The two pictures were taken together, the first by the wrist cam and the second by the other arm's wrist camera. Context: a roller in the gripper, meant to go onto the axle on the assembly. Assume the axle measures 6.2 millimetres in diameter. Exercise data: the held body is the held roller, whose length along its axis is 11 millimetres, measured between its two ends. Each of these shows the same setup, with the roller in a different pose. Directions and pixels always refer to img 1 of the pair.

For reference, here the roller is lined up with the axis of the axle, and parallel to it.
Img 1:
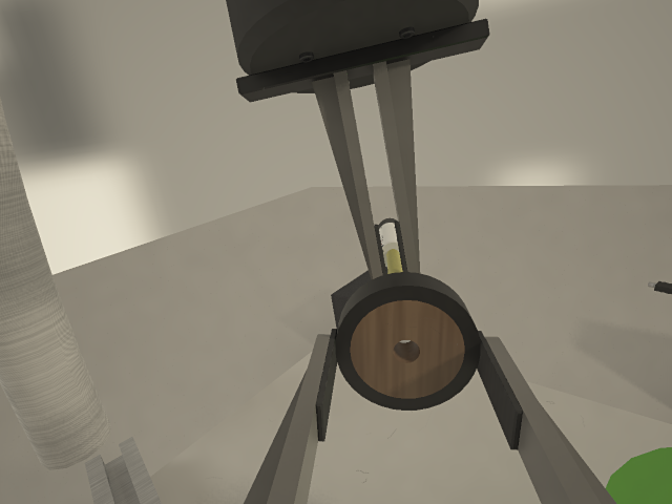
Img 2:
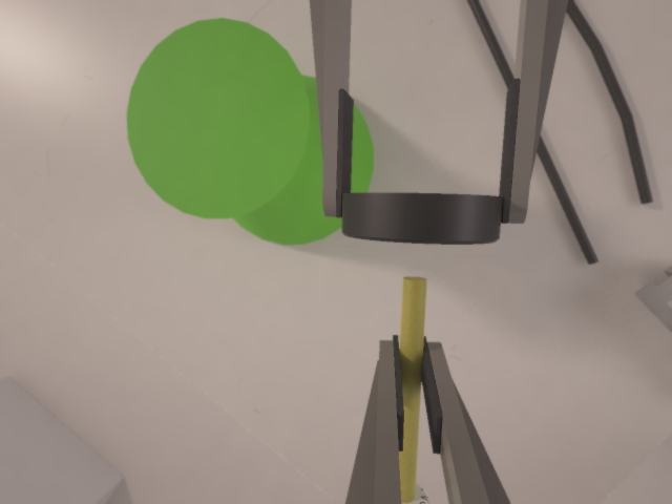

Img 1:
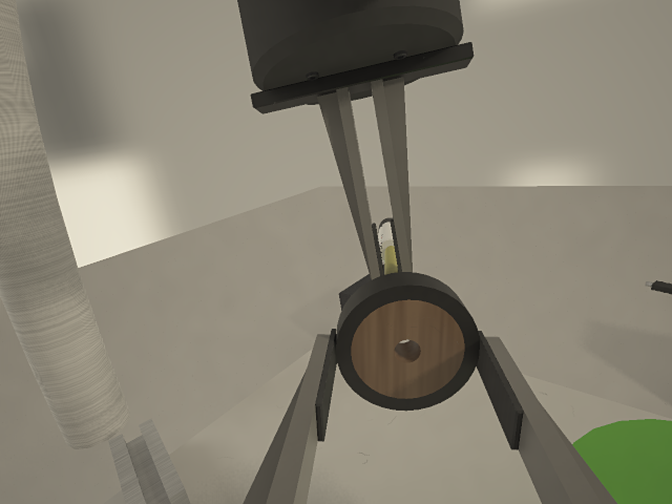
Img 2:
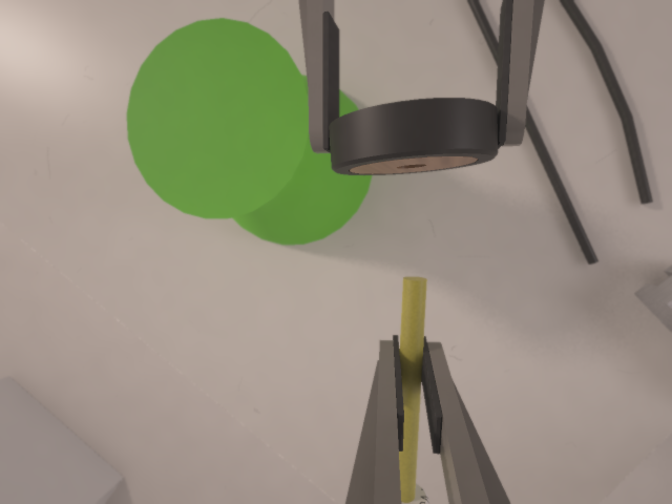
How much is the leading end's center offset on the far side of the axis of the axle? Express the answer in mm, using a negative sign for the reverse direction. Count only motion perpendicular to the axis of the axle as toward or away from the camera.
-4
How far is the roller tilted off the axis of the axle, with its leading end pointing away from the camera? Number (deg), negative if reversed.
0
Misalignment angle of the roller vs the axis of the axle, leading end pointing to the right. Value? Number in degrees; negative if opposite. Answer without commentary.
-5
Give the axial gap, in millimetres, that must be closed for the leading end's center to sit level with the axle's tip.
28 mm
